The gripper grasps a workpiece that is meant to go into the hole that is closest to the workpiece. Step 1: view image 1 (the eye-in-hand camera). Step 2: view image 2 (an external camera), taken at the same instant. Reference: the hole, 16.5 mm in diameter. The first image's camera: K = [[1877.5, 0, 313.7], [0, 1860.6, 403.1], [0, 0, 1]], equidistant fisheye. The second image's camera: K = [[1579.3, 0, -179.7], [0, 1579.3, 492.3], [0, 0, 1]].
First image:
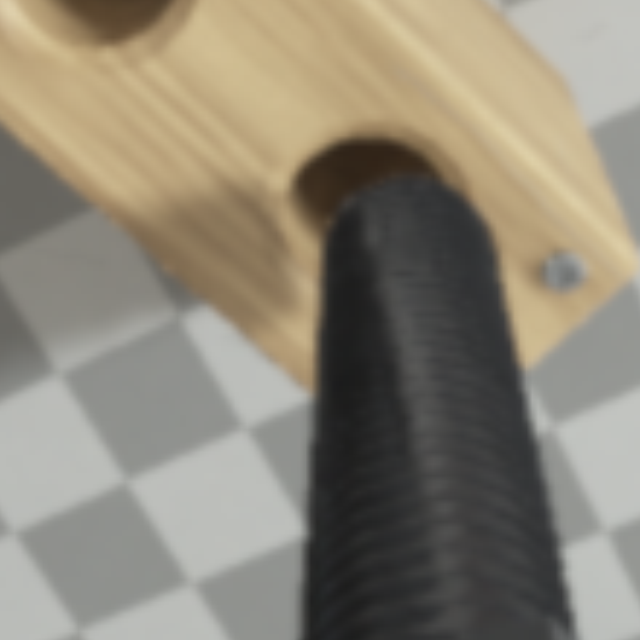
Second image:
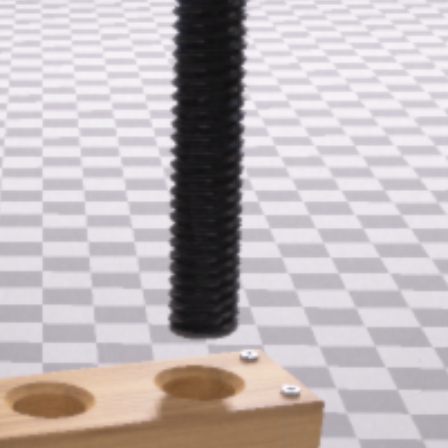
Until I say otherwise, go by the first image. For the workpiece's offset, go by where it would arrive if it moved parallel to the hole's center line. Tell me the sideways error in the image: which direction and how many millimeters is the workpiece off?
Right, 3.5 mm
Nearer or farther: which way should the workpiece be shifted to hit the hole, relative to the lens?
Farther
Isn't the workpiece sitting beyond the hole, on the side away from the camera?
No
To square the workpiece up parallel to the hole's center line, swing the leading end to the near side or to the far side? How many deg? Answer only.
Near side, 3°
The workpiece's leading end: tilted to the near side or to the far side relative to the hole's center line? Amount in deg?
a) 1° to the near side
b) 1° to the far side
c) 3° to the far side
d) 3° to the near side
c
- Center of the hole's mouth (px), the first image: [368, 223]
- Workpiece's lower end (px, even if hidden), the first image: [409, 255]
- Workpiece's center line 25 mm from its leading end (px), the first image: [417, 361]
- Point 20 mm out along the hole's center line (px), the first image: [372, 306]
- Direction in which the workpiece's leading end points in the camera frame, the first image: [0.02, -0.40, 0.92]
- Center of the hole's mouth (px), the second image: [199, 382]
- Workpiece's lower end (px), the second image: [203, 328]
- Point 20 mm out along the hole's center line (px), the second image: [205, 299]
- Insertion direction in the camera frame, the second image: [0.04, 0.89, 0.45]
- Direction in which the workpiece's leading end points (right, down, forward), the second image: [0.08, 0.90, 0.44]
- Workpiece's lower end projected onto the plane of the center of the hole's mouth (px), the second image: [199, 376]
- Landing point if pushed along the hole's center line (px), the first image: [404, 210]
